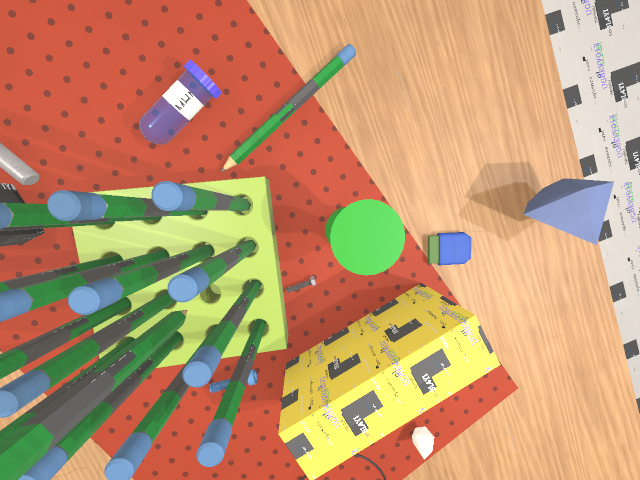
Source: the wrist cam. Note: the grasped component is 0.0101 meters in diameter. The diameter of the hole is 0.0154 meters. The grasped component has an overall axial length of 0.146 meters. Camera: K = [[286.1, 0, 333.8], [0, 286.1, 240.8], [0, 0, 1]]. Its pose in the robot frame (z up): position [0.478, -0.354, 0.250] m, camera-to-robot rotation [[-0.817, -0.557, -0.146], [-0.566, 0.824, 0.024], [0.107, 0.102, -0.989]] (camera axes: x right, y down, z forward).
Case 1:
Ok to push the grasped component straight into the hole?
Not yet. Shift the grasped component 2.3 mm right. Then slide it straight in.

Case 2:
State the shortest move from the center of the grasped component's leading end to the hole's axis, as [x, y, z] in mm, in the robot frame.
[-2.2, -0.8, 0.0]

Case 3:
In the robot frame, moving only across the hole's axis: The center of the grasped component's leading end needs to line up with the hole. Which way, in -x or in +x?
-x

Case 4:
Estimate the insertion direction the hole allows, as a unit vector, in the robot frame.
[0.00, 0.00, -1.00]

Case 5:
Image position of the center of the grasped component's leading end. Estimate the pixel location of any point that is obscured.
(186, 310)

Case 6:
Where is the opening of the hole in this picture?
(209, 294)

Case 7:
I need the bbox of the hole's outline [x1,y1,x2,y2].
[199, 284, 220, 303]

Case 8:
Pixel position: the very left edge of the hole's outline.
(199, 294)

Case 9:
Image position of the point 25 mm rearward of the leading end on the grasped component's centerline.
(168, 326)

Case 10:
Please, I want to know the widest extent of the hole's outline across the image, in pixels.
21

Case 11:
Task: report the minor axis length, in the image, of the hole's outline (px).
19

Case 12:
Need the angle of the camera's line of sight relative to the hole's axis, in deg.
23

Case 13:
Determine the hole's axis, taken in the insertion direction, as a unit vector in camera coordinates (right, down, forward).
[-0.11, -0.10, 0.99]

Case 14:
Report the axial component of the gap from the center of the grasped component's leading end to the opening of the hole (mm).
38.0

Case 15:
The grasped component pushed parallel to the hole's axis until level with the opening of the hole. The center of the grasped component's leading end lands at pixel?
(206, 293)
